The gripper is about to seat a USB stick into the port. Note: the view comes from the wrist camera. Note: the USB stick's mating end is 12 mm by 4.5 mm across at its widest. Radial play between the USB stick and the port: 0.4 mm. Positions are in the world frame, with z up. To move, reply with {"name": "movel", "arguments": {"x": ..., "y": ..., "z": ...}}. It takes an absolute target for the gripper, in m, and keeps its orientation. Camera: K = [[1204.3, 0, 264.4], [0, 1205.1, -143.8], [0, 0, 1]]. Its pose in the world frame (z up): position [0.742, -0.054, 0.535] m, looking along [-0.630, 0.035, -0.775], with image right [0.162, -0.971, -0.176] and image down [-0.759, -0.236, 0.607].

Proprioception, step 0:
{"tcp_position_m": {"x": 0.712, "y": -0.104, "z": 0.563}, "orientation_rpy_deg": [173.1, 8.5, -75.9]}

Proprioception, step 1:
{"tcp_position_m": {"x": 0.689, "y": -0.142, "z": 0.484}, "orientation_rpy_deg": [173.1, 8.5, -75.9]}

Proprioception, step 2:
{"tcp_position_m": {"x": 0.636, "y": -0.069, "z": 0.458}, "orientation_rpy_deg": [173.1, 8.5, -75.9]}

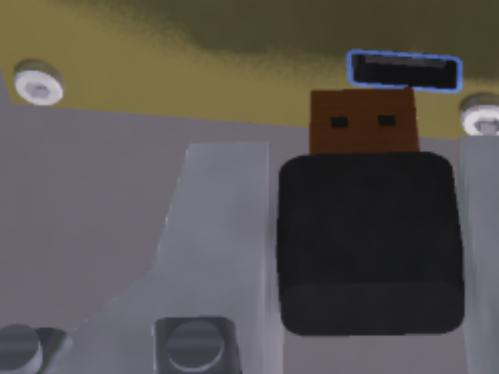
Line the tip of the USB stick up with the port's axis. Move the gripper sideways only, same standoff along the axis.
{"name": "movel", "arguments": {"x": 0.636, "y": -0.074, "z": 0.458}}

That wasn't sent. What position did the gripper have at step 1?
{"x": 0.689, "y": -0.142, "z": 0.484}
